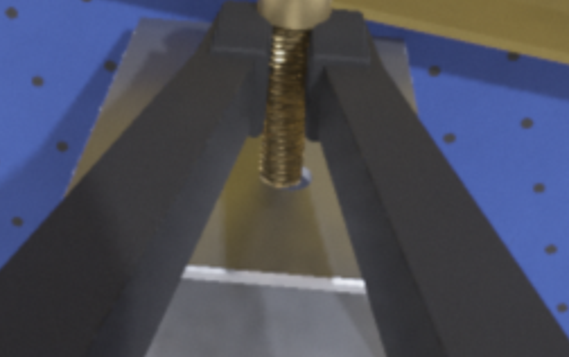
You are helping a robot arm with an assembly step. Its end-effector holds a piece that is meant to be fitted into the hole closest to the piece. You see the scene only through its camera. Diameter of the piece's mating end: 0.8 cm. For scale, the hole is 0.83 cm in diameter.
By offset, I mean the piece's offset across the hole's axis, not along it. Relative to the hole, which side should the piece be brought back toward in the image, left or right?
Right

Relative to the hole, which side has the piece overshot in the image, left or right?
Left
